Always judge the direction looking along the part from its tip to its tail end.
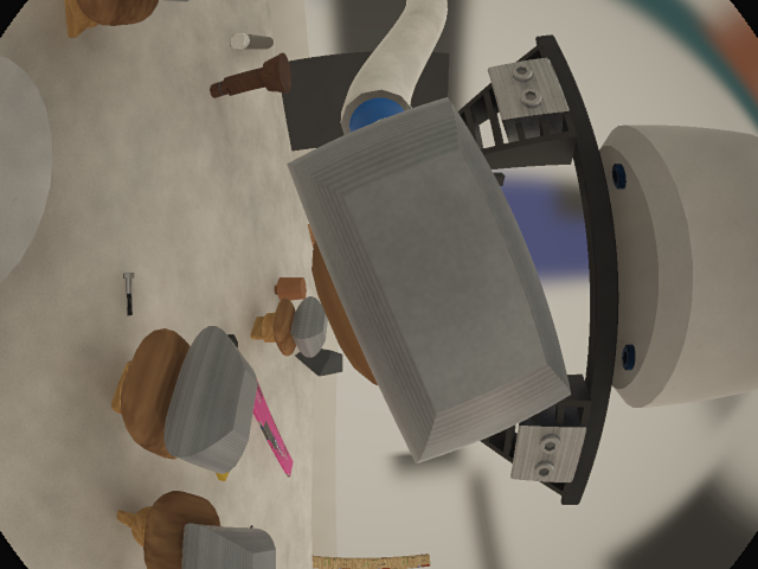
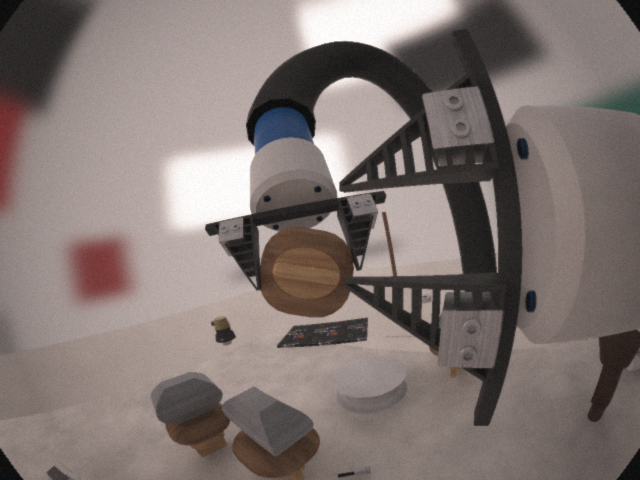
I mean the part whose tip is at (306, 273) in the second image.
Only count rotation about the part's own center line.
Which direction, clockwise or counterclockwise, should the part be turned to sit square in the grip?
counterclockwise
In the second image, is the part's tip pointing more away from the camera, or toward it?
toward
